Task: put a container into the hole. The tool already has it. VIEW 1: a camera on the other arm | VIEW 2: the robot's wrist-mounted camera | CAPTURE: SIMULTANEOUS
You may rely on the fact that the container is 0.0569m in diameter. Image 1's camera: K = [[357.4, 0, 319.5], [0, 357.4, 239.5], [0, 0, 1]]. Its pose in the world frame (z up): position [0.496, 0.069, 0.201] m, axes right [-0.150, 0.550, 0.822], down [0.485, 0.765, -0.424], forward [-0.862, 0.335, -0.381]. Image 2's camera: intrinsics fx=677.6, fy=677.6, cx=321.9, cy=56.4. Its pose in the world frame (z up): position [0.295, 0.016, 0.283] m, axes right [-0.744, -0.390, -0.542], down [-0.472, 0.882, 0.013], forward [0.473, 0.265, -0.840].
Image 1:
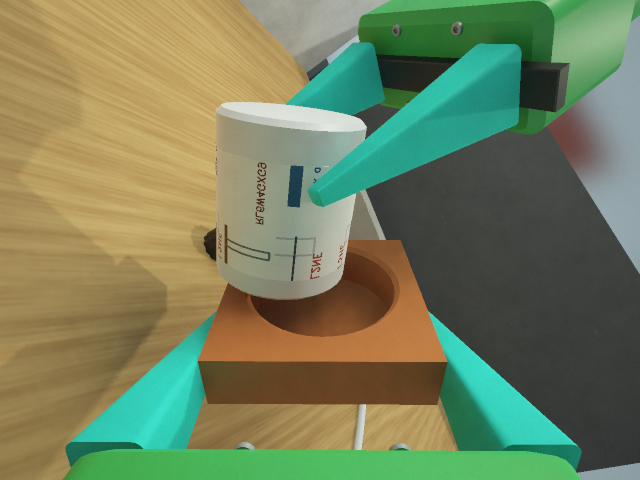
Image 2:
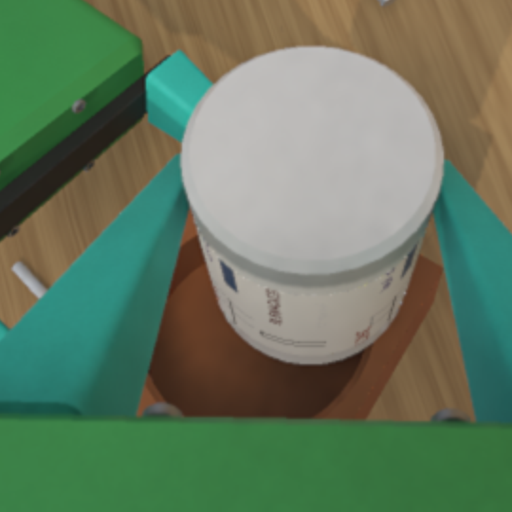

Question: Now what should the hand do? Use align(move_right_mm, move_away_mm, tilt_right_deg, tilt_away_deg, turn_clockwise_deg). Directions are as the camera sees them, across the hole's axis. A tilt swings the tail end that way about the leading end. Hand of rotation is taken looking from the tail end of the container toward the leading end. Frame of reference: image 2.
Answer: align(-16.4, -11.3, 1, 8, 0)
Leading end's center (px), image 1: (280,266)
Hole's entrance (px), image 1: (322,281)
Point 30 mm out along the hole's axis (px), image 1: (322,221)
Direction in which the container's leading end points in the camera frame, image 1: [-0.11, 0.90, 0.42]
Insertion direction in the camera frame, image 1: [0.00, 0.87, 0.49]
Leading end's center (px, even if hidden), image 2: (310,263)
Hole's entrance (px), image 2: (255,309)
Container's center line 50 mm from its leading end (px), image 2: (312,181)
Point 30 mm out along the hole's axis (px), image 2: (250,254)
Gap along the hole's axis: 4 mm
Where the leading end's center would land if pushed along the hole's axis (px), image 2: (310,270)
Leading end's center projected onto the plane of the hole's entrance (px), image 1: (281,273)
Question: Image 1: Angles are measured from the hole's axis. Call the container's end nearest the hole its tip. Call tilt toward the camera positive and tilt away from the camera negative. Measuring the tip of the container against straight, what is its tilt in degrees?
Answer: +4°
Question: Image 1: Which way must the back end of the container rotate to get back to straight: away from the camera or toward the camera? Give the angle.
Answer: Toward the camera, 4°
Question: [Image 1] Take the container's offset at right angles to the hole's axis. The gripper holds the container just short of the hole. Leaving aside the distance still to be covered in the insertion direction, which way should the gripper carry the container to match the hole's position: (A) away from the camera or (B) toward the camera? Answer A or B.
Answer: B
